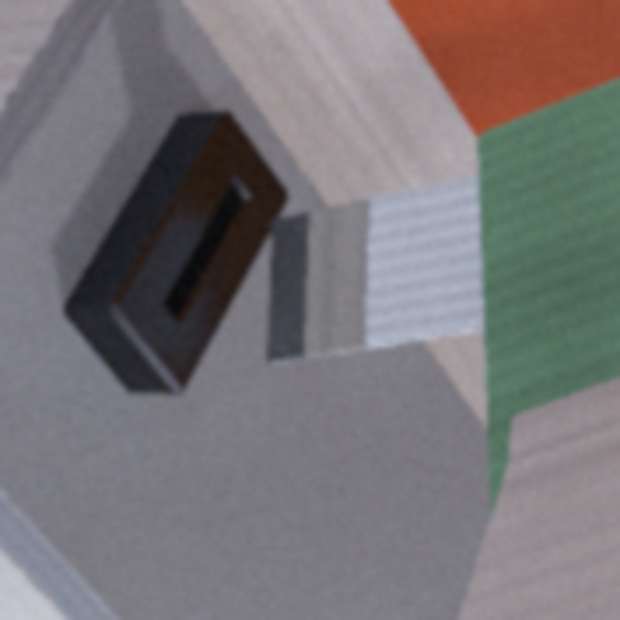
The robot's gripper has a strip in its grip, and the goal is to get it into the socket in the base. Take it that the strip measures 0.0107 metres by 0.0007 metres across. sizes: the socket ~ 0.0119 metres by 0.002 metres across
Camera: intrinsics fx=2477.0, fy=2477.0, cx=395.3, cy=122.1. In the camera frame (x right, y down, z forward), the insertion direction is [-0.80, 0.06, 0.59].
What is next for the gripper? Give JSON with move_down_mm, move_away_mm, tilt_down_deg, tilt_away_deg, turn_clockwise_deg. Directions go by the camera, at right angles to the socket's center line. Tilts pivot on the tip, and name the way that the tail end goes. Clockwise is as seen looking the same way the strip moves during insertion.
{"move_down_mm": -3.2, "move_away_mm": -3.4, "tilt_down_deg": 7, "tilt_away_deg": 7, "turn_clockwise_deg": 30}

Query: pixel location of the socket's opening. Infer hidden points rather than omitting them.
(208, 249)

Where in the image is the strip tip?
(273, 291)

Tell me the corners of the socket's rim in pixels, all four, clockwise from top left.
(235, 180), (248, 198), (180, 321), (166, 303)

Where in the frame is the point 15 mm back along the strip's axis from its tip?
(421, 263)

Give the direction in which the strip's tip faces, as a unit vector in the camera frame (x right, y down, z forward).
[-0.71, 0.18, 0.68]

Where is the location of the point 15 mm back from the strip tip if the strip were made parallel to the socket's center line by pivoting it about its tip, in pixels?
(440, 287)

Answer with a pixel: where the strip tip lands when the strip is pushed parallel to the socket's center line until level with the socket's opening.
(239, 292)

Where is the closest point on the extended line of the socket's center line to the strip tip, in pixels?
(241, 248)

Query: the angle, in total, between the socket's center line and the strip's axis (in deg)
10
